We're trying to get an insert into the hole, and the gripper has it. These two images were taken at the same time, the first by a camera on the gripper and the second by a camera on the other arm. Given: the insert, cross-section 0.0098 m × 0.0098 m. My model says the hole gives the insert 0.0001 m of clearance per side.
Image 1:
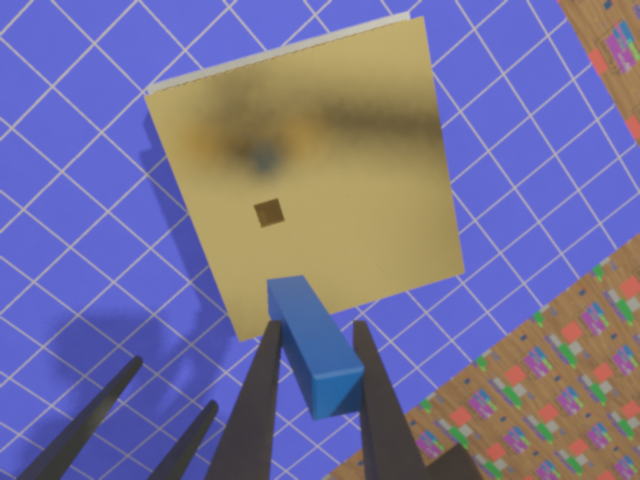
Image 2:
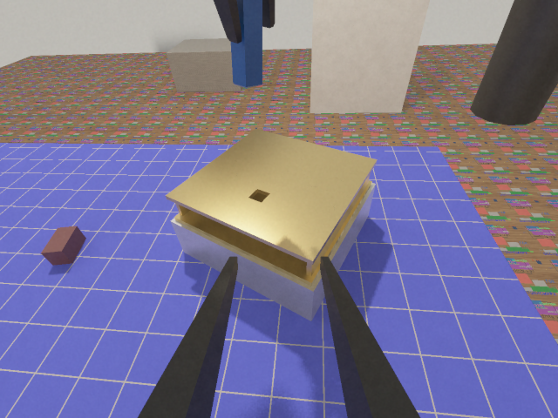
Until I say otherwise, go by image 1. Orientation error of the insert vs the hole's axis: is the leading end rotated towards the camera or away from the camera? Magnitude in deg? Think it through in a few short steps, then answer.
If it were straight, the insert would be seen about 28° from end-on
It's seen about 28° from end-on
Its back end leans 28 - 28 = 0°
Final answer: 0°
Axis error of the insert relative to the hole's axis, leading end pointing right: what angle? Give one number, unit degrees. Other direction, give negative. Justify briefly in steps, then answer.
Leading end at [285, 293]
30 mm back along its center line: [316, 352]
If it were straight, that would be at [296, 359]
The difference has a component of 20.7 px right
At about 4.78 px/mm, that's 20.7 / 4.78 = 4.3 mm
Its back end leans asin(4.3 / 30) = 8° that way, so its leading end points left
Final answer: -8
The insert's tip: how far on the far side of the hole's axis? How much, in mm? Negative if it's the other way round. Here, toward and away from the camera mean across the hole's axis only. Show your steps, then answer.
Image 1: leading end at [285, 293], hole at [269, 213]
Image 2: leading end at [247, 85], hole at [259, 195]
Let g be the gap along the axis, d the offset away from image 1's camera, and s the offset to the right in image 1
s ≈ 0.8 mm
In image 1 it looks 21.6 mm out along the axis: 0.31 g + 0.95 d - 0.01 s = 21.6
In image 2 it looks 52.2 mm out along the axis: 0.77 g - 0.46 d + 0.44 s = 52.2
Solving: g = 67.7 mm, d = 0.6 mm
Final answer: +0.6
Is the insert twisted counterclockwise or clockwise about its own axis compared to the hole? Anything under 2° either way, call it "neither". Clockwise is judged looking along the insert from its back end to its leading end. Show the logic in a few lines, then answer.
Across its leading end, its midline runs from [269, 295] to [300, 291]
Matched to the hole, that would run from [269, 298] to [300, 287]
So it's rolled about 15° clockwise
Final answer: clockwise
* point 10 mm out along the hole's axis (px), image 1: [270, 221]
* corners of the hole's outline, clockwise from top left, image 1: [253, 205], [277, 197], [285, 221], [260, 228]
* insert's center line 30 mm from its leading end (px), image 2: [245, 6]
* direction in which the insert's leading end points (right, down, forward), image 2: [-0.03, 0.81, 0.58]
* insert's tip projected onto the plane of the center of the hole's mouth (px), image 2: [260, 195]
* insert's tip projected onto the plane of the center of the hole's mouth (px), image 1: [271, 214]
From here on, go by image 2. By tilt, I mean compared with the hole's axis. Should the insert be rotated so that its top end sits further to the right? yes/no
no
